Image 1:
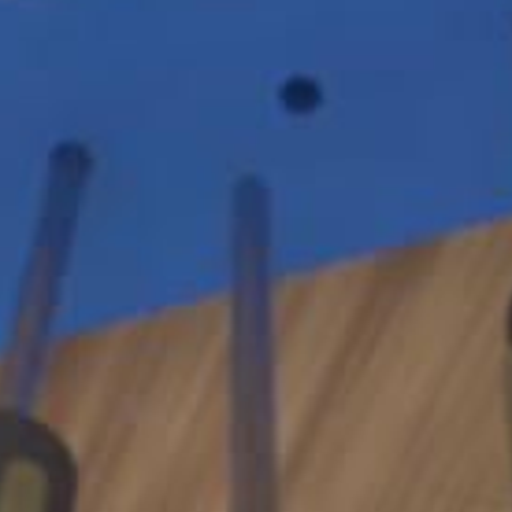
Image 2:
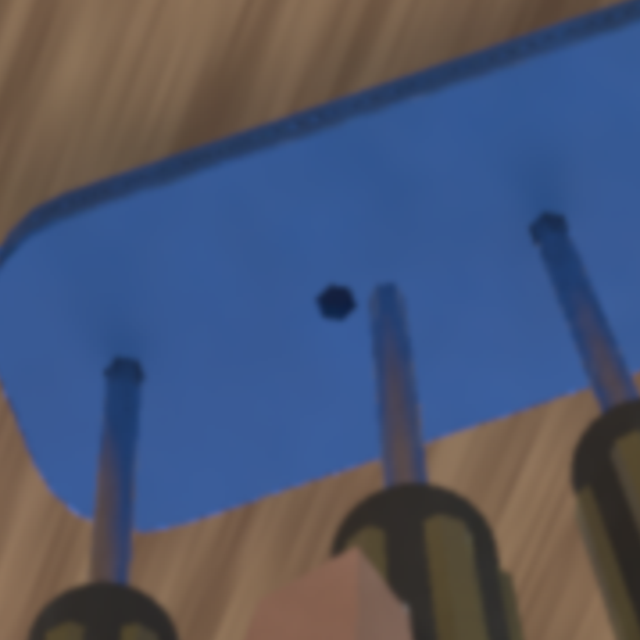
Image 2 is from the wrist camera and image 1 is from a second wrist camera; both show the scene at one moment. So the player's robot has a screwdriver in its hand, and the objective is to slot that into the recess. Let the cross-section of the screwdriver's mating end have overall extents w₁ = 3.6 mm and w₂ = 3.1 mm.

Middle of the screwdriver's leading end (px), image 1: (249, 191)
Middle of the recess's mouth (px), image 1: (300, 95)
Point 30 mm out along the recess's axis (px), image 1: (294, 241)
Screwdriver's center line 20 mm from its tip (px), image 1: (251, 305)
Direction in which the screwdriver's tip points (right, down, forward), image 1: [0.01, -0.48, 0.88]
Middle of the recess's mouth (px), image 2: (336, 302)
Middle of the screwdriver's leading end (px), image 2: (386, 298)
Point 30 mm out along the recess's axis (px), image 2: (354, 424)
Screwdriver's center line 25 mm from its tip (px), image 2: (396, 389)
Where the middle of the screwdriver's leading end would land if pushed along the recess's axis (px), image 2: (378, 258)
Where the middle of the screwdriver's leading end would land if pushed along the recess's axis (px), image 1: (253, 140)
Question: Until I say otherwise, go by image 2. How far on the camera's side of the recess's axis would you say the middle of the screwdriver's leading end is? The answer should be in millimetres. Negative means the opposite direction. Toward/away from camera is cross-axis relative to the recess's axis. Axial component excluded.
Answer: 3.9
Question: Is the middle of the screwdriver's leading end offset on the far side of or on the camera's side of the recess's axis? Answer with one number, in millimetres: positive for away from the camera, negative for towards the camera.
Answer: -3.9
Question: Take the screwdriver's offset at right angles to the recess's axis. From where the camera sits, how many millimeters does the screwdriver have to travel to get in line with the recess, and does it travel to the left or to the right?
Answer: 5.0 mm, to the left
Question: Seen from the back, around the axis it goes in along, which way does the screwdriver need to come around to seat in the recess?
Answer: Clockwise
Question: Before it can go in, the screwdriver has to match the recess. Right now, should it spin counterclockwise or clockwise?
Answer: clockwise
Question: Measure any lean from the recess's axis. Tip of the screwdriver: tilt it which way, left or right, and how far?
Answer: 2° to the left
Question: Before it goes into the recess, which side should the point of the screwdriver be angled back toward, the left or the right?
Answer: It should be angled back toward the left.
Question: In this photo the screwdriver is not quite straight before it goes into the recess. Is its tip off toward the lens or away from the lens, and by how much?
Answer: Away from the lens, 3°
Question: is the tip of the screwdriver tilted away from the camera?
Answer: yes
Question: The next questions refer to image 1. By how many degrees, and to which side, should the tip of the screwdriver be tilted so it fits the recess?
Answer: 2° to the right
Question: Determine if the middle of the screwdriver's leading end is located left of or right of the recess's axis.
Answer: Left
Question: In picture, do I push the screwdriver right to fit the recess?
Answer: Yes
